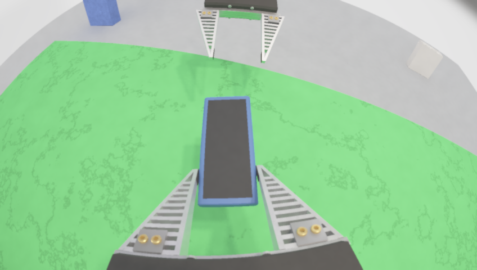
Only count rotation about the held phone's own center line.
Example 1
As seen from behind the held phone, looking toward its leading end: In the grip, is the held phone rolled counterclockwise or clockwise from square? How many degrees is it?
0 deg
